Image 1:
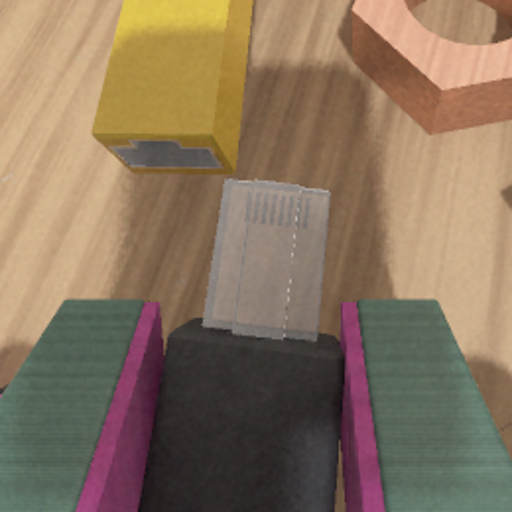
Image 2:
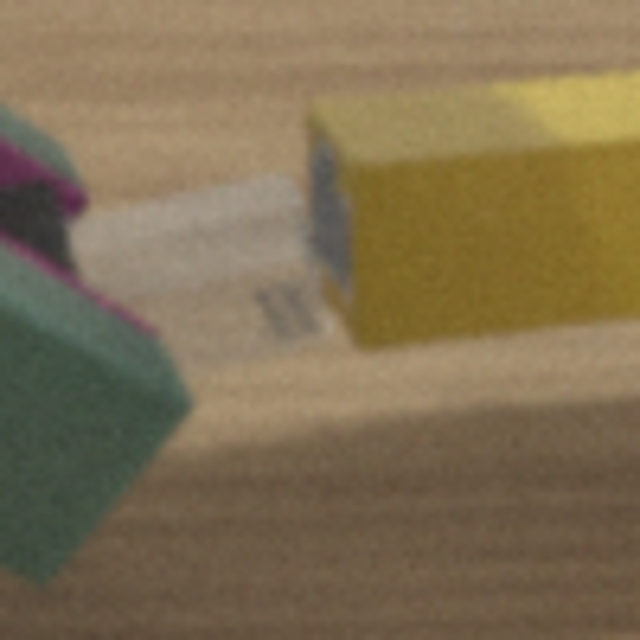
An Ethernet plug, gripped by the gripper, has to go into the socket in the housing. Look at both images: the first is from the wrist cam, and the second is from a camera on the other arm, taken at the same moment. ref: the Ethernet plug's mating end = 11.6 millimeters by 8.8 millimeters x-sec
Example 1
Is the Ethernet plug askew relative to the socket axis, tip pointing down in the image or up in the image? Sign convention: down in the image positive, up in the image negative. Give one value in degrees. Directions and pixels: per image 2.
-7

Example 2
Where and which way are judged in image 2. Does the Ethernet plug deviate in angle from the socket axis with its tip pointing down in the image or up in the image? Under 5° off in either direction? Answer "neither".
Up

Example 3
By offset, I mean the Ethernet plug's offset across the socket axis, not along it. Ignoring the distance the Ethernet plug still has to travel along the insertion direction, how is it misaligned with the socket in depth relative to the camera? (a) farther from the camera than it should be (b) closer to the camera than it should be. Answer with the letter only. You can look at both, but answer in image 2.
b

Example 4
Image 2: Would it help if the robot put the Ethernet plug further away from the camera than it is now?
Yes

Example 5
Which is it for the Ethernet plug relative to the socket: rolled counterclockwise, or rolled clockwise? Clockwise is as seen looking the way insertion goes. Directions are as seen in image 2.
Clockwise

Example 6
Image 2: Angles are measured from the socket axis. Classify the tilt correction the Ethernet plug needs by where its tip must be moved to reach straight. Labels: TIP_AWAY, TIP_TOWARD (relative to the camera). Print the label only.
TIP_AWAY

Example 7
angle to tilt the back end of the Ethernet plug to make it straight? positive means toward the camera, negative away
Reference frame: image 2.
+8°

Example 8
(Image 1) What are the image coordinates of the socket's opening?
(167, 157)

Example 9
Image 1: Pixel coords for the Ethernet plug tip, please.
(278, 187)

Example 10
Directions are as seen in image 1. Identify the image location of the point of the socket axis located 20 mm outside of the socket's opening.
(138, 334)

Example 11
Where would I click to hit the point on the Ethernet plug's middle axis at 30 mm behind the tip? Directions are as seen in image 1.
(240, 504)

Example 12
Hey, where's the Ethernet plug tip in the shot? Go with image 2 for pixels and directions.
(311, 259)

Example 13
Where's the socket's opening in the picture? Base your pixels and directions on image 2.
(329, 225)

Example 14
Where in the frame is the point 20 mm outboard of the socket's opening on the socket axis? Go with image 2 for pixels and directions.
(46, 254)

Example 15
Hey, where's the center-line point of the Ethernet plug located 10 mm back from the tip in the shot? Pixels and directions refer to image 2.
(161, 295)

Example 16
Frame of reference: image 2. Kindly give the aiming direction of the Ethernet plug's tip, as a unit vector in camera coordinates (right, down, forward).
[0.95, -0.24, 0.18]

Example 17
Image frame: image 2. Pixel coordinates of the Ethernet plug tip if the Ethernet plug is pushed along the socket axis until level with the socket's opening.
(379, 252)

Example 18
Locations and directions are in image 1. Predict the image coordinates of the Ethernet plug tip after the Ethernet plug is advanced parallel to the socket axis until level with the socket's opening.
(281, 149)

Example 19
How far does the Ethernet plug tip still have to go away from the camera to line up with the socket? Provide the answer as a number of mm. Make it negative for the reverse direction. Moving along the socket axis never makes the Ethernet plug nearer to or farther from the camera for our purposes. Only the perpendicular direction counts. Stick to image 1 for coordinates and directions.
7.0

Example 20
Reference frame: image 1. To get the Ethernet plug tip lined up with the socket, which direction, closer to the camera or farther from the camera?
Farther
